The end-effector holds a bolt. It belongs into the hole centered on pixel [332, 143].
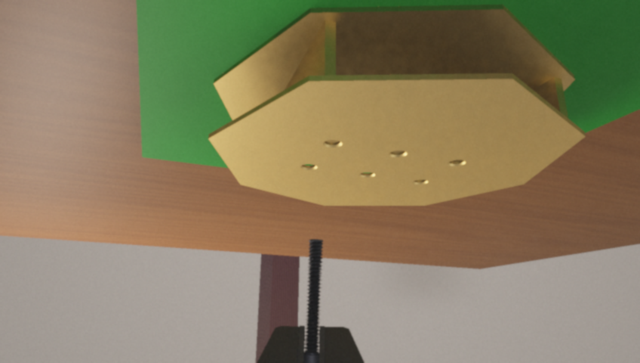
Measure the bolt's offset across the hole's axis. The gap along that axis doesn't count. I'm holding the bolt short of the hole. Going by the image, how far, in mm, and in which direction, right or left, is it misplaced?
4.6 mm, left
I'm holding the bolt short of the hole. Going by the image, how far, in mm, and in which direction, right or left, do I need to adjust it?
4.6 mm, right
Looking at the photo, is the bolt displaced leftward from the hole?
Yes
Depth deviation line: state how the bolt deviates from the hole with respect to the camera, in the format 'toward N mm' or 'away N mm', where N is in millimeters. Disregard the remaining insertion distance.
toward 17.3 mm
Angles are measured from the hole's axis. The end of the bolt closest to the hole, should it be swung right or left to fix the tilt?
It should be swung left.
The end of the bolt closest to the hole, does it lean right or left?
It leans right.
